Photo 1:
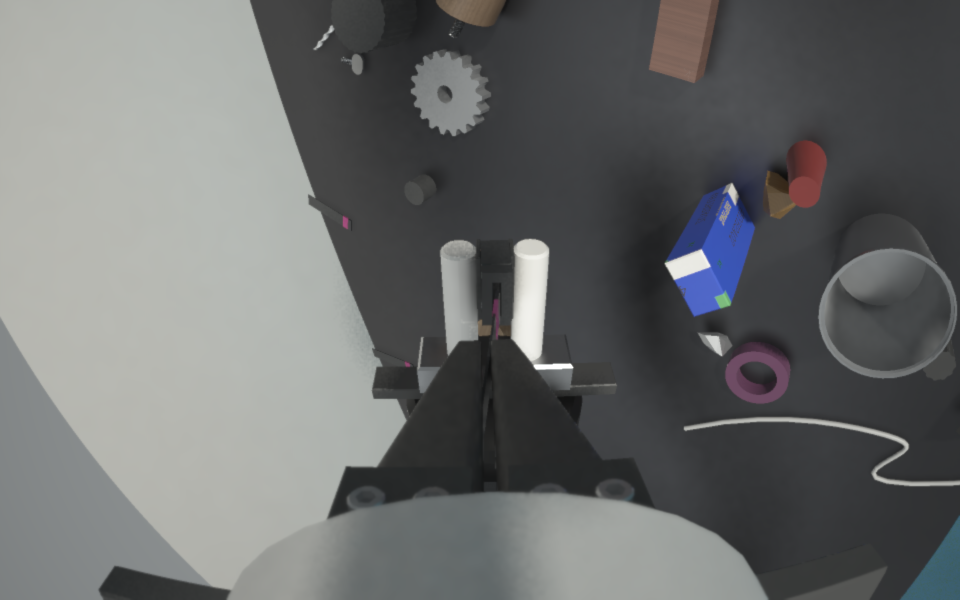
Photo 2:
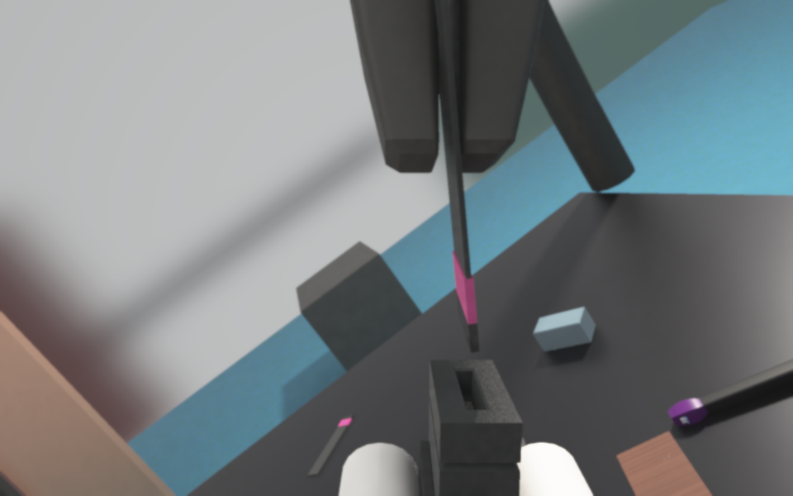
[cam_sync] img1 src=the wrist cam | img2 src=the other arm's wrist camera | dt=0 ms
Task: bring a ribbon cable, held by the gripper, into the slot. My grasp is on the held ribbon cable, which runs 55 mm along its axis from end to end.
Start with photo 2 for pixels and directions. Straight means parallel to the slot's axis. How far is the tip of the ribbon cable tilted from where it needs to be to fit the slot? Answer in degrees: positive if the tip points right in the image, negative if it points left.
+5.8°
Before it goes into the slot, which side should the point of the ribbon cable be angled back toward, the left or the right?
It should be angled back toward the left.
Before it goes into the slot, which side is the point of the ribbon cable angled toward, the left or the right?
It's angled toward the right.
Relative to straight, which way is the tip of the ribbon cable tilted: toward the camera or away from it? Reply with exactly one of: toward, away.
away
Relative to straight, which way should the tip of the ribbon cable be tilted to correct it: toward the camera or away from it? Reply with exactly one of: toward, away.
toward
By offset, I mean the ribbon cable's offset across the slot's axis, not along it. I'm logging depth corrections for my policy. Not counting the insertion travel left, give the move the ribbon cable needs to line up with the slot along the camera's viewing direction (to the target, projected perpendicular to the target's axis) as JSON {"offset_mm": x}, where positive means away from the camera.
{"offset_mm": -2.6}
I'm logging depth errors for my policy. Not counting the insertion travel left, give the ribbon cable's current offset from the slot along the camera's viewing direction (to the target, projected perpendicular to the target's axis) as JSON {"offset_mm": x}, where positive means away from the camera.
{"offset_mm": 2.6}
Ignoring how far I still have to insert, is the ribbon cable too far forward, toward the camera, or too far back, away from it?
It's too far back.
